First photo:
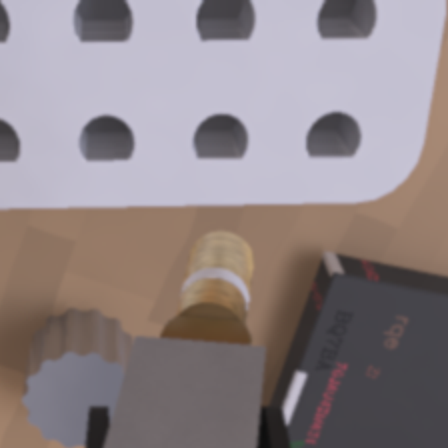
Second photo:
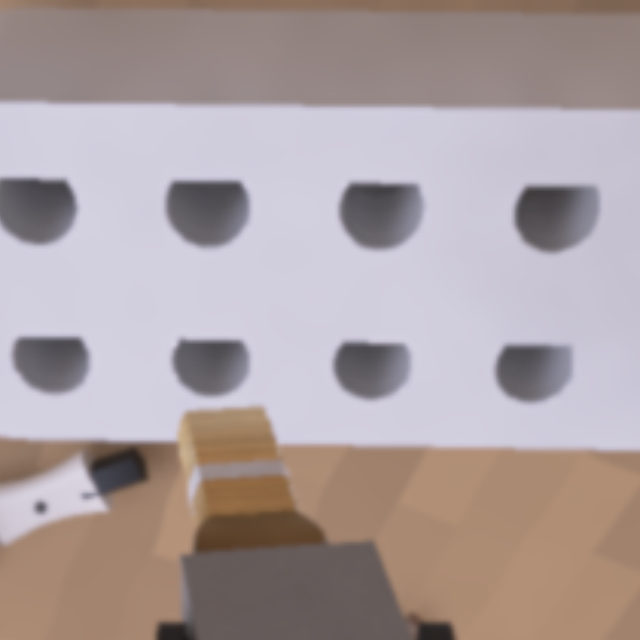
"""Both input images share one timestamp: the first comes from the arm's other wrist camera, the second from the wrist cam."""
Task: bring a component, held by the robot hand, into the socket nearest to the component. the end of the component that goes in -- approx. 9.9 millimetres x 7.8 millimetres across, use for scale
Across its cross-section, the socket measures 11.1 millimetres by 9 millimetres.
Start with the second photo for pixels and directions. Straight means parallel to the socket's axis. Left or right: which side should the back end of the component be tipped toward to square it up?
Left
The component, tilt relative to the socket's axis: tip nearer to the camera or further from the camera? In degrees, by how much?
Further, 5 degrees
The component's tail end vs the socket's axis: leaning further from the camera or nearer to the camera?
Nearer
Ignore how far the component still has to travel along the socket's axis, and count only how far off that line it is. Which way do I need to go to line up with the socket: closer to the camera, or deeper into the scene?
Deeper into the scene.
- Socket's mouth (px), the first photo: (220, 142)
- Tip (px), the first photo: (221, 259)
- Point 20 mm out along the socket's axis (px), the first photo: (230, 177)
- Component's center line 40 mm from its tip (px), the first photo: (193, 414)
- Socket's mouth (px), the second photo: (207, 207)
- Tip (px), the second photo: (224, 431)
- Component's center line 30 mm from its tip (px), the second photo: (267, 591)
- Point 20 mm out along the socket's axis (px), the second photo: (197, 276)
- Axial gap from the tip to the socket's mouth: 55 mm
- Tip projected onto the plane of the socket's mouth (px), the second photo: (246, 207)
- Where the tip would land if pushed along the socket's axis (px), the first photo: (195, 142)
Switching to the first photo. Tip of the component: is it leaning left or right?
Right.
